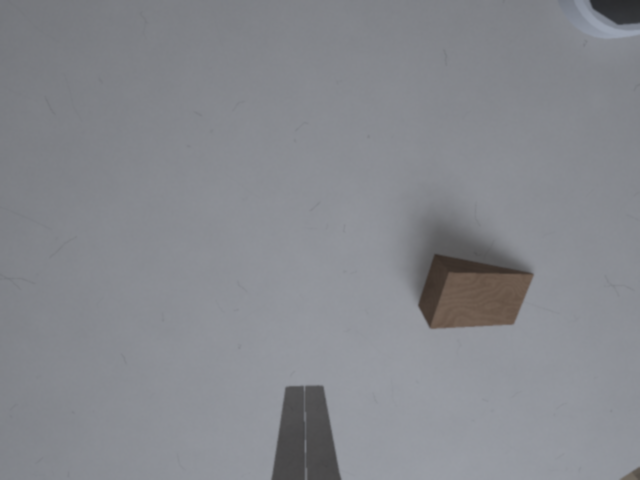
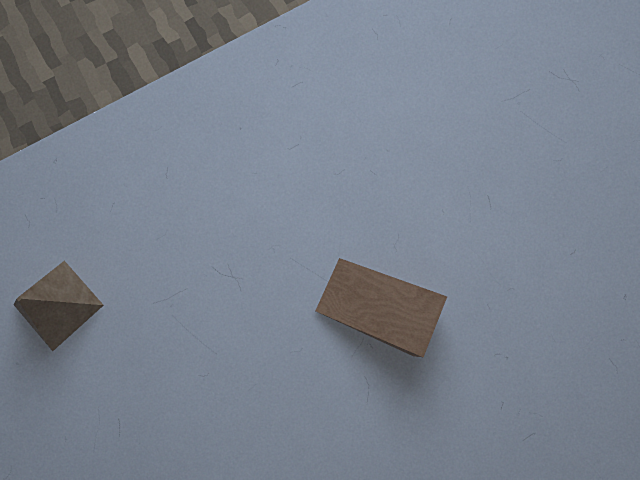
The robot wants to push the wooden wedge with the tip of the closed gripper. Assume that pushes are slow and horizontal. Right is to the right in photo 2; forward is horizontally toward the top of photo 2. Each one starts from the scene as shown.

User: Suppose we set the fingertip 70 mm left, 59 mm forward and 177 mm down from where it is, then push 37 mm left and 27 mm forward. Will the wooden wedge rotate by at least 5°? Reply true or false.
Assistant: false

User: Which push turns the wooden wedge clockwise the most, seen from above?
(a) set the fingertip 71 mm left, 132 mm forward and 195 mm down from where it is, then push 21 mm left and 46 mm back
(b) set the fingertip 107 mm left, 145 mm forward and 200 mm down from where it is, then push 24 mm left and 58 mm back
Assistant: (a)

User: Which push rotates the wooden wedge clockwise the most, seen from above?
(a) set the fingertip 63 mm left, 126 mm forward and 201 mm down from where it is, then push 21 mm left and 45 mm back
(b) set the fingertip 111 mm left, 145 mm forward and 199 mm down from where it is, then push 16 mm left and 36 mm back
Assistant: (a)

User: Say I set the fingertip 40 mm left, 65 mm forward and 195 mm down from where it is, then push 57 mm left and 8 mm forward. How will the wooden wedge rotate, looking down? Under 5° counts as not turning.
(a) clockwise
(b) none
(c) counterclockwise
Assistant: a

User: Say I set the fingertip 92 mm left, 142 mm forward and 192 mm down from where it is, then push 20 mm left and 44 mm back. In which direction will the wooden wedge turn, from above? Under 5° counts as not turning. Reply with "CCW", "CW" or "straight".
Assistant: CCW

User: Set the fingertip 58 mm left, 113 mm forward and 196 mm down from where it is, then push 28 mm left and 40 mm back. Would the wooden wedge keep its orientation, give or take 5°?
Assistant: No.

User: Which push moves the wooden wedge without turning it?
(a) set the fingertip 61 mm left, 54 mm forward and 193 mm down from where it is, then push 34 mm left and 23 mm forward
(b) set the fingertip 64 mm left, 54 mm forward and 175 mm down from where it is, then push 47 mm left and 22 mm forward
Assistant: (a)

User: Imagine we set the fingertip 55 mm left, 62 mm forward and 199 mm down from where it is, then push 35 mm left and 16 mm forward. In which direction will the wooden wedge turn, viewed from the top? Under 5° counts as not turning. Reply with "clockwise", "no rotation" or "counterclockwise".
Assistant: no rotation
